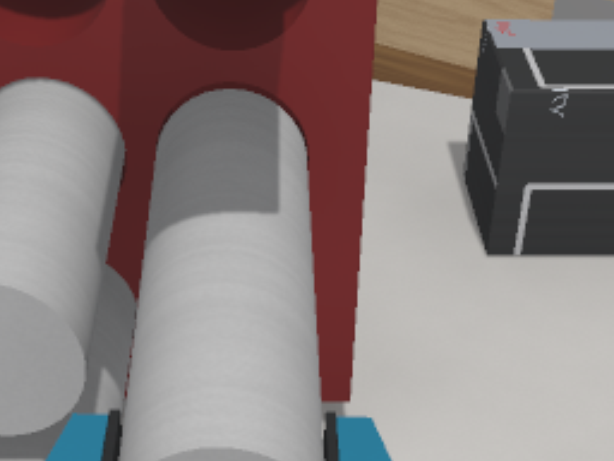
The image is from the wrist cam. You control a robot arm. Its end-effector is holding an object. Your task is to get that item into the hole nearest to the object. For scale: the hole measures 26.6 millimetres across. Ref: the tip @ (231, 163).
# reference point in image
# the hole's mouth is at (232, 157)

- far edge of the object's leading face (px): (228, 231)
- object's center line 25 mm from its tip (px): (229, 239)
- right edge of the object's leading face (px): (306, 168)
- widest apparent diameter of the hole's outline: 153 px
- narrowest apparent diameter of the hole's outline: 144 px
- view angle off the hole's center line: 26°
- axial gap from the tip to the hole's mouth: 7.9 mm
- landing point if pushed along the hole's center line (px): (232, 141)

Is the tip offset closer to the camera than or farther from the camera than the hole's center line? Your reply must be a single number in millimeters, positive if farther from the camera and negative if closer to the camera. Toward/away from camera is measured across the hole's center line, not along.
-2.9

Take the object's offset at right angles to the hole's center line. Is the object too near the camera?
Yes

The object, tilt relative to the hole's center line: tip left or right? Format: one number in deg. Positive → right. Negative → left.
0
